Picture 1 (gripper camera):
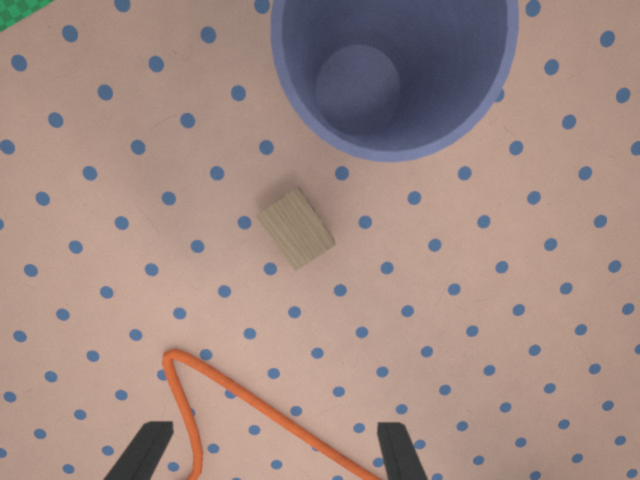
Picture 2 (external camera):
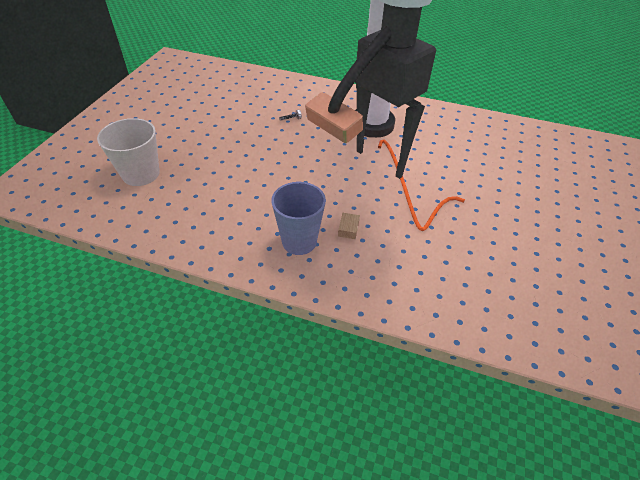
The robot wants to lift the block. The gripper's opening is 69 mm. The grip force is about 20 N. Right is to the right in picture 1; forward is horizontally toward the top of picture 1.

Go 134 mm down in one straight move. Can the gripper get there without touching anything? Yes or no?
No
